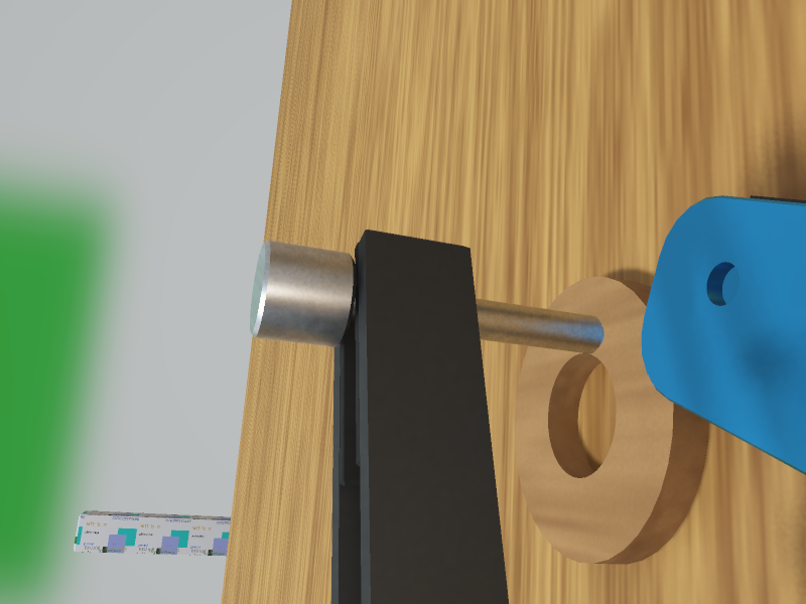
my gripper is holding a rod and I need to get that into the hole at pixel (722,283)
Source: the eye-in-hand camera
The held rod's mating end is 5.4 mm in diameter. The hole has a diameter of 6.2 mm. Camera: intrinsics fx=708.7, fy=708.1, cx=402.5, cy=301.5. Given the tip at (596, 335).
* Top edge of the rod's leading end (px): (598, 323)
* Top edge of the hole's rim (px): (726, 261)
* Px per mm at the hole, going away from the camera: 5.2
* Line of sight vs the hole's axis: 49°
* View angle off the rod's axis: 57°
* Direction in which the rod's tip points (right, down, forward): [0.95, 0.13, 0.30]
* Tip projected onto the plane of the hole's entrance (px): (683, 347)
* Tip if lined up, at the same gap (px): (632, 268)
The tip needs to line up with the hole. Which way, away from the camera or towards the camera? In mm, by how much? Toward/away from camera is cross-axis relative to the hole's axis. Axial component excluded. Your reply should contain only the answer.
Towards, 5.7 mm
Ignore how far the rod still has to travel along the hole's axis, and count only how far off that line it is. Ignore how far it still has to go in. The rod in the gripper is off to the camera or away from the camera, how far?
Away from the camera, 5.7 mm.
